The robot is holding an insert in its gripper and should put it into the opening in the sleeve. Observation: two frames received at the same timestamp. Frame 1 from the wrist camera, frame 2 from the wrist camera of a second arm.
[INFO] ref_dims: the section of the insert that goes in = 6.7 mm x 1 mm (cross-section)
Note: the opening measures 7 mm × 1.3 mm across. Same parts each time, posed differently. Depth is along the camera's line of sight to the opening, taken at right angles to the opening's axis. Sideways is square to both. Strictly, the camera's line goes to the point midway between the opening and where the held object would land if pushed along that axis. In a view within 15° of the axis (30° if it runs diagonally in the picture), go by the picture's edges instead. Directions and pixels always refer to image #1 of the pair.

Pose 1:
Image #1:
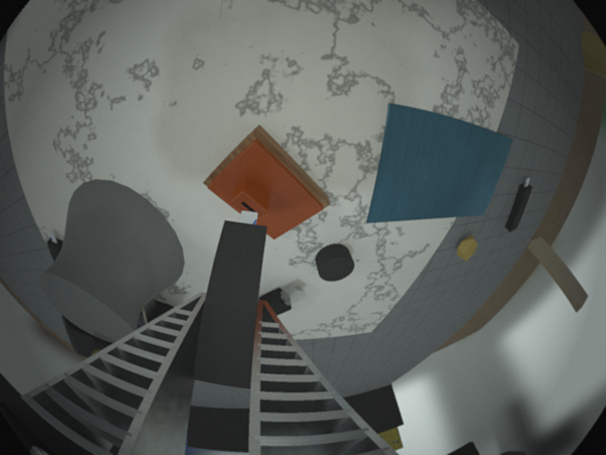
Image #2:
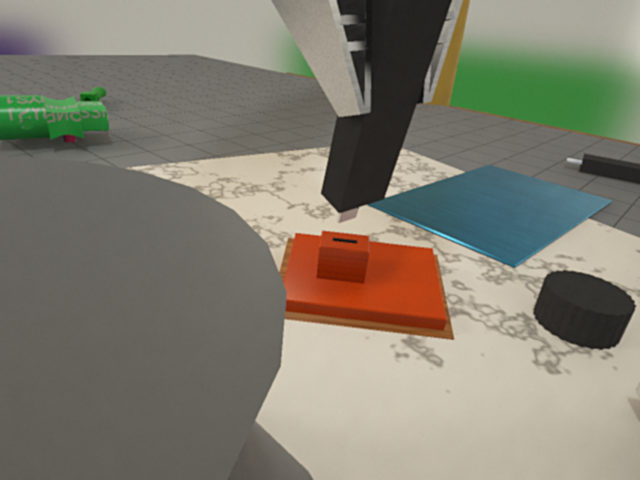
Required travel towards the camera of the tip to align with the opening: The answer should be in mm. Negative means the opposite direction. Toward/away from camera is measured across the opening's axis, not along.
-2.5

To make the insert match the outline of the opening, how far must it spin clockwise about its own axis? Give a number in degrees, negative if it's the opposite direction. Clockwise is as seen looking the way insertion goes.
39

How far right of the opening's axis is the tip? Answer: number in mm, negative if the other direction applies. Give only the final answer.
1.1

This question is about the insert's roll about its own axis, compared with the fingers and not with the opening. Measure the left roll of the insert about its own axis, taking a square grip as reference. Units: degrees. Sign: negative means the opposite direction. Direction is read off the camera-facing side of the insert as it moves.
0

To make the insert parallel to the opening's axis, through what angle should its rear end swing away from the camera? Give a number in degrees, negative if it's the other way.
-10
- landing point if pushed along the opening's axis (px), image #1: (251, 203)

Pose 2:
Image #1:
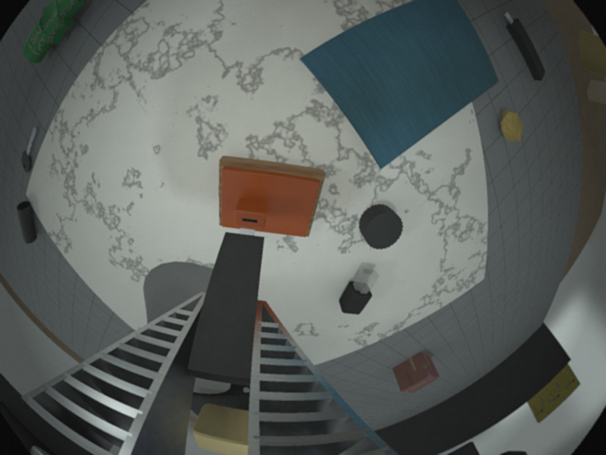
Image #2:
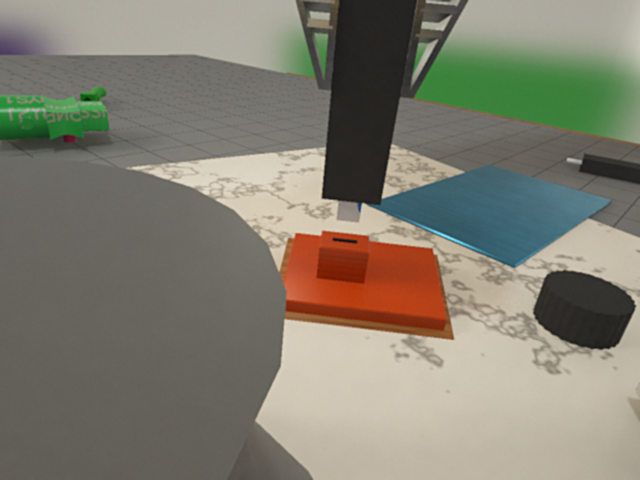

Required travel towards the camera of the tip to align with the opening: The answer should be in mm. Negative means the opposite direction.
0.0

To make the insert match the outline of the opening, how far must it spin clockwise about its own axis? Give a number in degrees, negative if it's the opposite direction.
0

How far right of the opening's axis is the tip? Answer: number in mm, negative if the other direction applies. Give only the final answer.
0.0

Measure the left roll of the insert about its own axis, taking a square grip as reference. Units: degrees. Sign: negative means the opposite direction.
0

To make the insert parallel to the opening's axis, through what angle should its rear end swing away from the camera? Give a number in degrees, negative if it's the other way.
0
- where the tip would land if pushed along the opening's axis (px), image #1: (249, 220)

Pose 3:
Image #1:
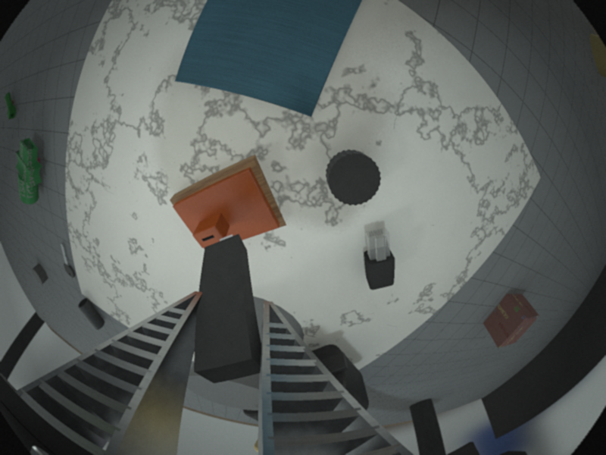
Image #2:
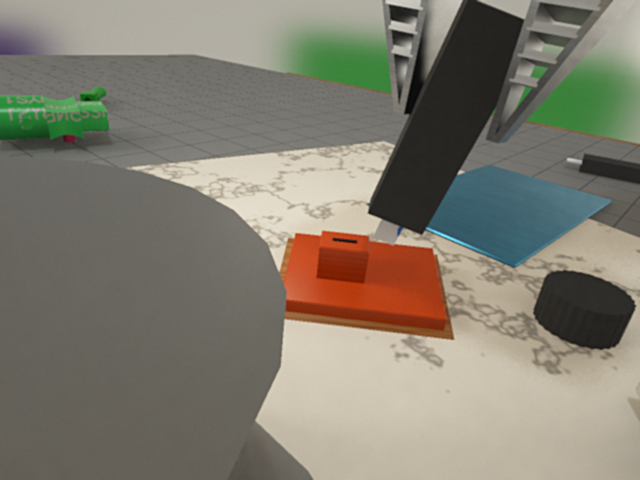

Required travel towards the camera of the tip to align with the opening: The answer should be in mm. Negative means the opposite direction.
-7.5

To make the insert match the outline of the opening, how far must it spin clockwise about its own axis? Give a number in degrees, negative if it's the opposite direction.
-6

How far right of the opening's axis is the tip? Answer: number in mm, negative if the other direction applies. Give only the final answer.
8.2

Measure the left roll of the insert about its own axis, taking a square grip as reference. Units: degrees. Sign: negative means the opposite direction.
26

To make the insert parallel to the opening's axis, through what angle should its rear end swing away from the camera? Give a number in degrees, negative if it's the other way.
11
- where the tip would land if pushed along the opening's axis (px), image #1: (227, 234)

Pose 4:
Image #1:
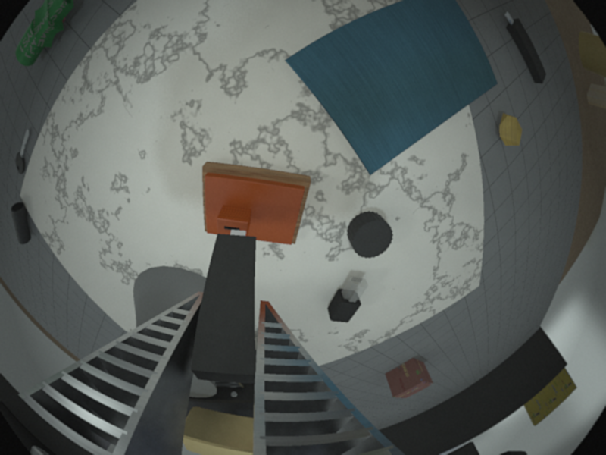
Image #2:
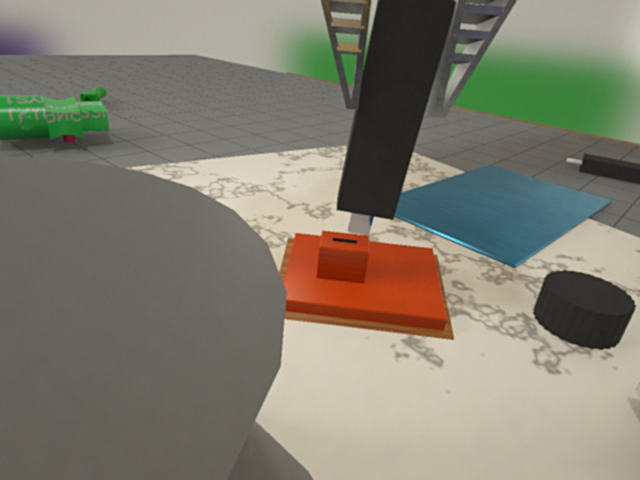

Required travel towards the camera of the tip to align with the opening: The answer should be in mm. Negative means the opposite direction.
-1.9

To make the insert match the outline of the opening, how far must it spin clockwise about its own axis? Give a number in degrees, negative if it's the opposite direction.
1

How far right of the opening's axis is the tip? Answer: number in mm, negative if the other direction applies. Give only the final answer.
3.3

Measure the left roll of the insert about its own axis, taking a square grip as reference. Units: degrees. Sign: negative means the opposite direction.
0

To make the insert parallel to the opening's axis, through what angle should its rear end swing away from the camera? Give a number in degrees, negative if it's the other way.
3
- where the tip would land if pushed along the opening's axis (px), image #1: (239, 227)

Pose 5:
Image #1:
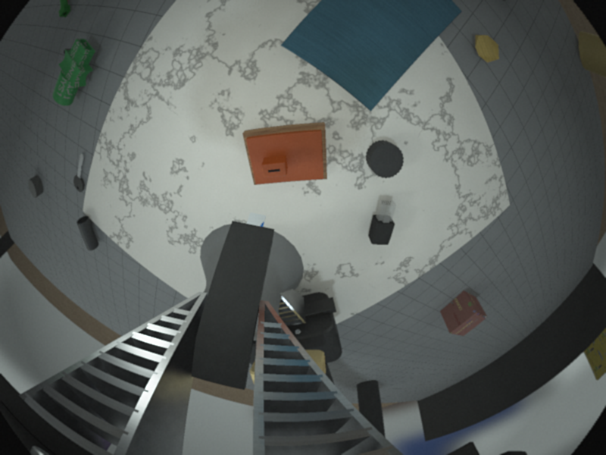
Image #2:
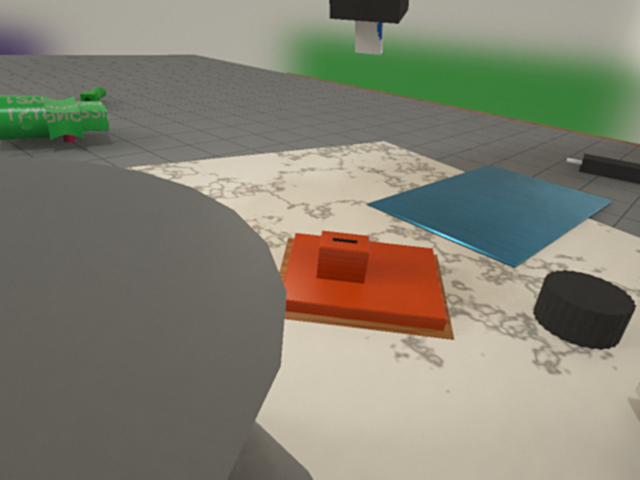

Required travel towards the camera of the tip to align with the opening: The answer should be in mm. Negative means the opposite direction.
-6.2

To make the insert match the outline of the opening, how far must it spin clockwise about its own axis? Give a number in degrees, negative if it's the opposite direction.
-16

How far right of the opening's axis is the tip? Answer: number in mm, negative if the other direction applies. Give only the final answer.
-2.7

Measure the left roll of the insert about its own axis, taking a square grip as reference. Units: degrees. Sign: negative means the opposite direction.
1

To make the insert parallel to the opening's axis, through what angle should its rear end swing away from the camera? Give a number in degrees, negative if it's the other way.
-11
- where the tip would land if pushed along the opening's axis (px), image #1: (272, 160)

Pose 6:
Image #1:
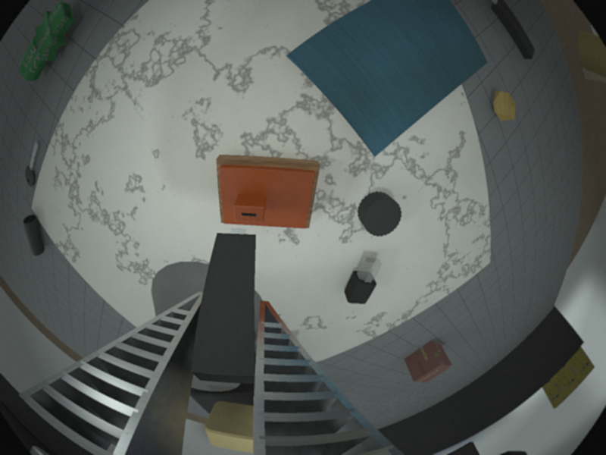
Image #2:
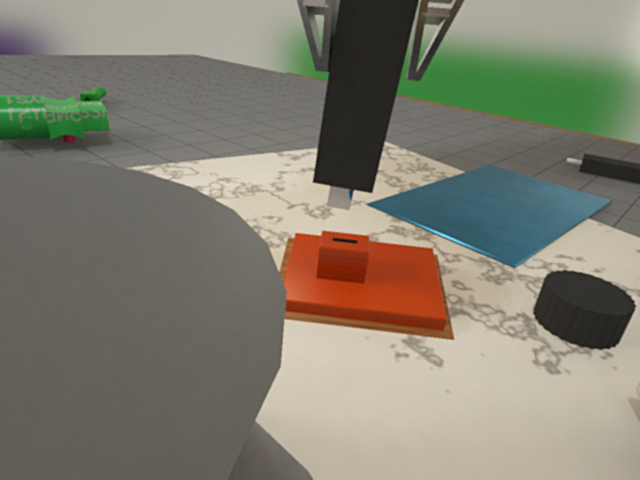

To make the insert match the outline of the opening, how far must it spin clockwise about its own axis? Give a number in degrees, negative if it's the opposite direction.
-1

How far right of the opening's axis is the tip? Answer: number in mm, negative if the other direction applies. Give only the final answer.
-3.0

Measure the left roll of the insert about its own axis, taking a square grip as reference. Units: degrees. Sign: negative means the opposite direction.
3
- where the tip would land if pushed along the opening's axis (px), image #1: (242, 214)
